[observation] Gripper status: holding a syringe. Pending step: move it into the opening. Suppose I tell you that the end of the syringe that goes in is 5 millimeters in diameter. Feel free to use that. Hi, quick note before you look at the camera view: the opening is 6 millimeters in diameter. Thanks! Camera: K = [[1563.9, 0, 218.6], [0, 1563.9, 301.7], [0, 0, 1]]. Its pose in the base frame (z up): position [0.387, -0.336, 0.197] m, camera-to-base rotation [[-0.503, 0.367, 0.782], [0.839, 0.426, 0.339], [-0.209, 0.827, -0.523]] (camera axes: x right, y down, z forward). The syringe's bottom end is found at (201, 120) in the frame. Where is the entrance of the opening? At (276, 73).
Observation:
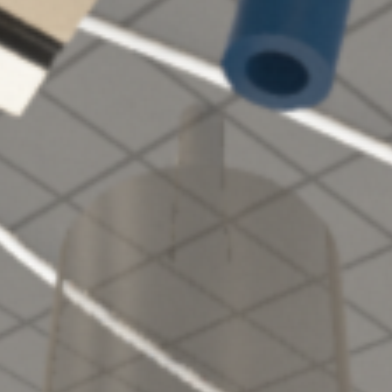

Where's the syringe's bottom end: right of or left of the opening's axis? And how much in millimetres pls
5.5 mm left
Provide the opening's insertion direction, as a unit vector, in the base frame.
[0.00, 0.00, -1.00]
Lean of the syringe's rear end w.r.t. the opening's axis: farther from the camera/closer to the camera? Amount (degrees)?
18° closer
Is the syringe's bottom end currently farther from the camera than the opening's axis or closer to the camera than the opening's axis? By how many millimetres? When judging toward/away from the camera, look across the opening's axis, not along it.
7.7 mm farther
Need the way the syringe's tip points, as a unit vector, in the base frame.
[0.34, -0.03, -0.94]
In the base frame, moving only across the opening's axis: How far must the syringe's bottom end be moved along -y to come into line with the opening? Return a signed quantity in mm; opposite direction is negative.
-2.3
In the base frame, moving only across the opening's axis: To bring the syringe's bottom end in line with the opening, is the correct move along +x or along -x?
-x
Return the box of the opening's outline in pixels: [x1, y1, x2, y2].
[244, 51, 309, 95]
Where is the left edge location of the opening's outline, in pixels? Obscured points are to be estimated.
(244, 65)
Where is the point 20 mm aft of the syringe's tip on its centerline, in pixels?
(199, 258)
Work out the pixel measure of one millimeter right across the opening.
11.1
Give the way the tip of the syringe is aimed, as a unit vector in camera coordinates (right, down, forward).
[0.00, -0.66, 0.75]
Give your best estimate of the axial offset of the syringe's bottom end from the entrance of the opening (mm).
1.3
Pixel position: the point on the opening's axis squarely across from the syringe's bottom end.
(273, 85)
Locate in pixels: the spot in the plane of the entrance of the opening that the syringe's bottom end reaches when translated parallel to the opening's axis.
(204, 109)
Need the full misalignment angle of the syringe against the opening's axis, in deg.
20
